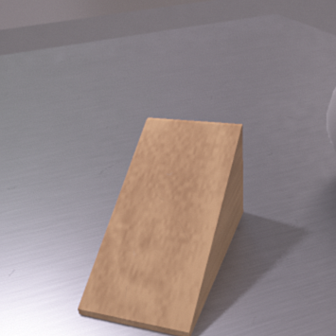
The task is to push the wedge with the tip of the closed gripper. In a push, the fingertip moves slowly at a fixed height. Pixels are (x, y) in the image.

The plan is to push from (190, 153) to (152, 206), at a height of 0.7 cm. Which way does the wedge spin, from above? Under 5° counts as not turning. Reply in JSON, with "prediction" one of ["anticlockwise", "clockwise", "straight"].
{"prediction": "anticlockwise"}
